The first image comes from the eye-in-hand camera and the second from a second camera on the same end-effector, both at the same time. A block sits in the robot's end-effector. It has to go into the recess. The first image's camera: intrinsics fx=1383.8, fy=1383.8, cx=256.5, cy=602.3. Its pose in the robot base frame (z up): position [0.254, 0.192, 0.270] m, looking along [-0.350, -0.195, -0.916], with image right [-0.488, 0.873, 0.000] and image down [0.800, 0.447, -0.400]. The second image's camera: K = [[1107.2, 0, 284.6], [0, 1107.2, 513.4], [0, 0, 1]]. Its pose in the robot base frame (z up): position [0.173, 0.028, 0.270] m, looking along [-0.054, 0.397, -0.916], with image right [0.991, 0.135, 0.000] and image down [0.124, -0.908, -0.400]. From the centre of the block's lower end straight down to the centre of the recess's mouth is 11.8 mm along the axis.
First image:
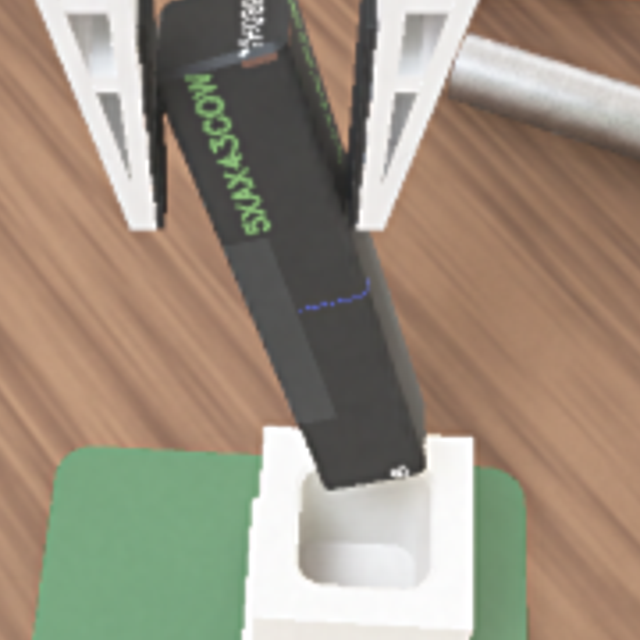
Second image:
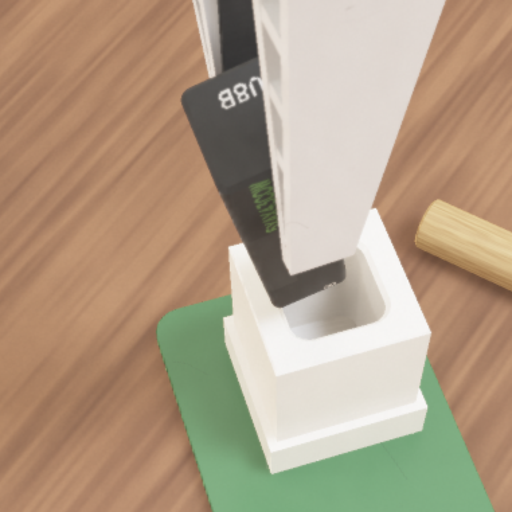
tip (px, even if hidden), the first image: (375, 446)
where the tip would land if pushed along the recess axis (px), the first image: (368, 485)
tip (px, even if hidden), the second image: (296, 259)
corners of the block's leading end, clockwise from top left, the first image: (329, 421), (420, 403), (423, 473), (328, 490)
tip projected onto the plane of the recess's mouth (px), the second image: (296, 295)
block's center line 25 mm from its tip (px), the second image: (284, 220)
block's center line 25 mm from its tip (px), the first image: (328, 321)
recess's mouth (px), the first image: (365, 523)

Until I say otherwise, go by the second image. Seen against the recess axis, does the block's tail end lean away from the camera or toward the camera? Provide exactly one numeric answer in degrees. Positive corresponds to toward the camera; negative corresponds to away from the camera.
22

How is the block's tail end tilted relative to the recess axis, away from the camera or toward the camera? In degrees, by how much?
22° toward
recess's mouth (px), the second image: (327, 288)
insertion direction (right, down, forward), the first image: [0.00, 0.40, 0.92]
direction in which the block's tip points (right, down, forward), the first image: [0.31, 0.57, 0.76]
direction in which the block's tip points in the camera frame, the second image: [0.09, 0.03, 0.99]

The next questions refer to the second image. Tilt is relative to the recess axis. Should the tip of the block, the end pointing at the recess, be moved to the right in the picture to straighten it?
No

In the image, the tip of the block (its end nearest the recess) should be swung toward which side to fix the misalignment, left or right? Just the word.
left

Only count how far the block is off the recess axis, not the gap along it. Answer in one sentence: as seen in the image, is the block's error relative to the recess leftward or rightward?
Its error is leftward.

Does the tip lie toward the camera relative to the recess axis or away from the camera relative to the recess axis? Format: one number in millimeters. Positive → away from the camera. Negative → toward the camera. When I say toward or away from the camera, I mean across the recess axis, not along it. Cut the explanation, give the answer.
-2

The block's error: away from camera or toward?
Toward the camera.
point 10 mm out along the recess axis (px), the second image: (329, 257)

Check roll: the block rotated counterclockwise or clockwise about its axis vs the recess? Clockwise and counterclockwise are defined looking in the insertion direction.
counterclockwise

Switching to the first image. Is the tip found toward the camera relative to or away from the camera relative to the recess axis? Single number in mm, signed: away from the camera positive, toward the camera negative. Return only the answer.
7

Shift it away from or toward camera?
Toward
